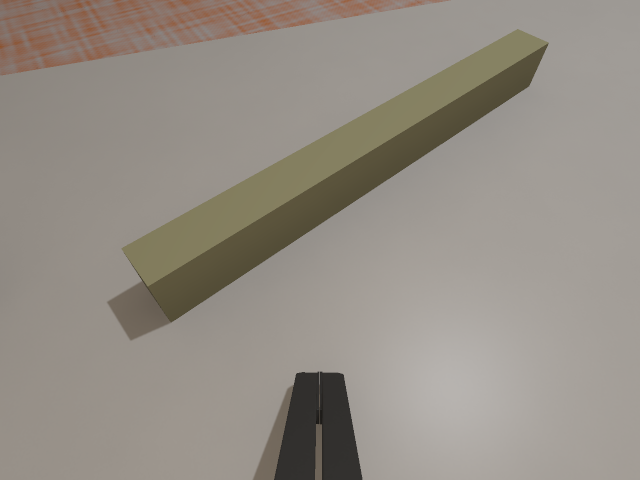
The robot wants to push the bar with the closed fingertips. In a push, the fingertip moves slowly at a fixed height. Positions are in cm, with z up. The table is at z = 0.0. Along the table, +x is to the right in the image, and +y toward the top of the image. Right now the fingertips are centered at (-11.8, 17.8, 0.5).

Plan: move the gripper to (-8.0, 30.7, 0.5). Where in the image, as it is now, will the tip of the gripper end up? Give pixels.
(396, 124)

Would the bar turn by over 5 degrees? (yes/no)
no
